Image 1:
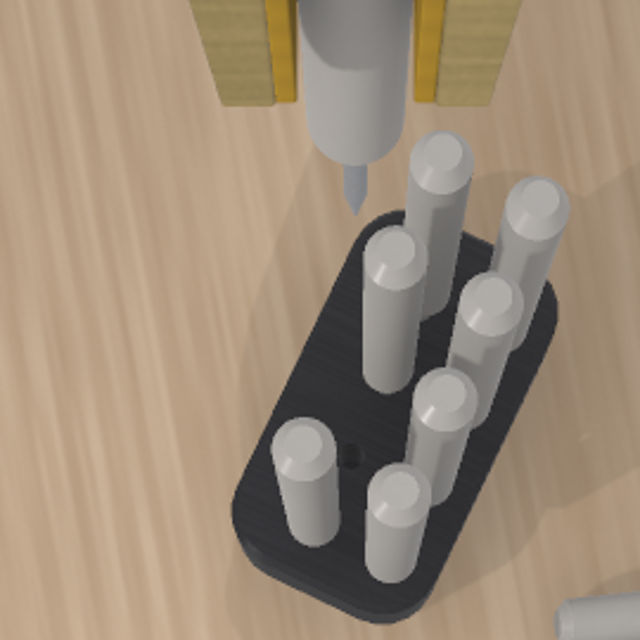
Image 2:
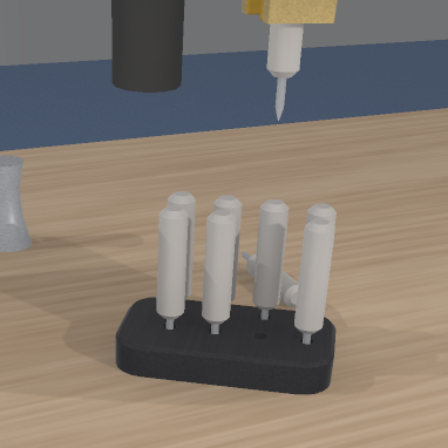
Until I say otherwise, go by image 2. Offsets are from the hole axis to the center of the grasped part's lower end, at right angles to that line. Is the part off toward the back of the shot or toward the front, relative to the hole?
Toward the back
